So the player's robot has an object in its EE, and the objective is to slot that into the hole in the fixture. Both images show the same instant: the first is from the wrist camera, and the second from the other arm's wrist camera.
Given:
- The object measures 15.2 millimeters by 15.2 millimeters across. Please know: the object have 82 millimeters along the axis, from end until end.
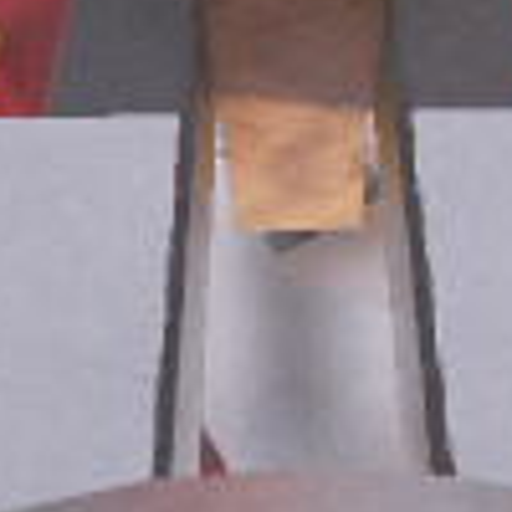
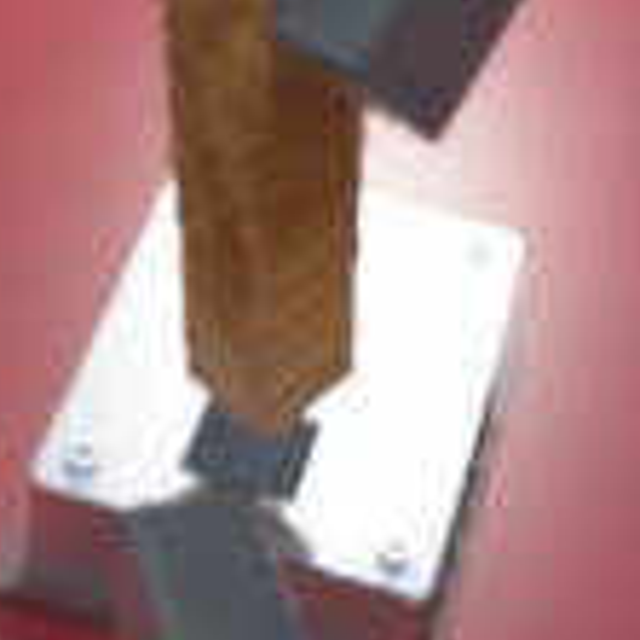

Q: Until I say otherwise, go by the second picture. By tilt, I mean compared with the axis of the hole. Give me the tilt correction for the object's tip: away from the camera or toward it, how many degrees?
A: Toward the camera, 2°
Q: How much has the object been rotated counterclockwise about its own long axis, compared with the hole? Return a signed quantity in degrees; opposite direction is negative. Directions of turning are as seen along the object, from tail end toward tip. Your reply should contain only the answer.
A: -28
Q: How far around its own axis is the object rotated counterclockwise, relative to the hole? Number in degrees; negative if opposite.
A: -28
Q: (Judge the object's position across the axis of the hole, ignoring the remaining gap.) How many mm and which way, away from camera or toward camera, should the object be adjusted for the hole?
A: 1.4 mm toward the camera.
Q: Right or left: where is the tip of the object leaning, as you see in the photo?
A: right
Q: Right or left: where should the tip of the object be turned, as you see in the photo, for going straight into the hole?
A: left
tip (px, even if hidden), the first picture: (296, 170)
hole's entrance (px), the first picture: (300, 172)
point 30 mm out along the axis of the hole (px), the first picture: (277, 124)
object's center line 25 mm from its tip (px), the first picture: (295, 104)
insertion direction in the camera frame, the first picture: [0.11, 0.27, 0.96]
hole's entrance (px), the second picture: (252, 445)
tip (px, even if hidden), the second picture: (269, 380)
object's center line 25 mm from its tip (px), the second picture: (268, 221)
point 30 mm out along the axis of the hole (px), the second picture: (286, 260)
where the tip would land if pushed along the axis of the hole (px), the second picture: (258, 438)
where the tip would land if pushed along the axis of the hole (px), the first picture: (303, 184)
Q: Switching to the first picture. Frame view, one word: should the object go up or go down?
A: up
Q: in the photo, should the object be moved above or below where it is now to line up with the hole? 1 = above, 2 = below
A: 1
